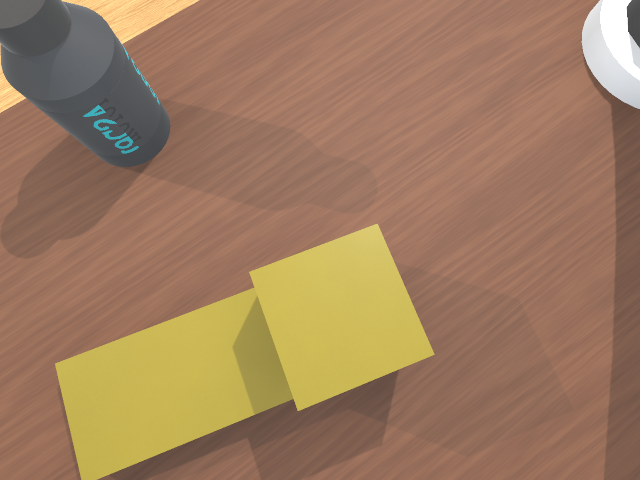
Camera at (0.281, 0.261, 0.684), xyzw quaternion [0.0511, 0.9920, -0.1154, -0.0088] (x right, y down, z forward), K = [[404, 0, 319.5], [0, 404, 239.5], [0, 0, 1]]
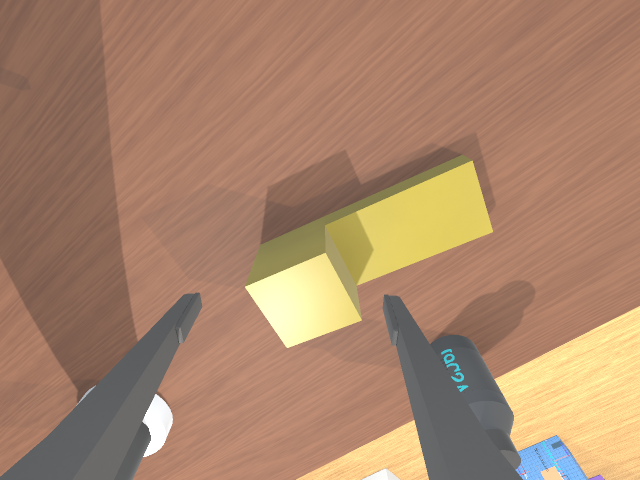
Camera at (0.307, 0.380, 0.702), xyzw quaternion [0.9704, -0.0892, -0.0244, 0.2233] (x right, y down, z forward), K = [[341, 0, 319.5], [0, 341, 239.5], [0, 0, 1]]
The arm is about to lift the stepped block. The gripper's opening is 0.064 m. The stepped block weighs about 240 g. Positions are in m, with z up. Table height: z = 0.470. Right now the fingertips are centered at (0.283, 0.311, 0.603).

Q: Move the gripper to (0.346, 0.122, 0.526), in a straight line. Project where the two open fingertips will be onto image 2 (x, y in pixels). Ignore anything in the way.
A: (391, 425) and (473, 426)

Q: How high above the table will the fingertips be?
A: 0.056 m

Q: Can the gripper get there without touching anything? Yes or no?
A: No
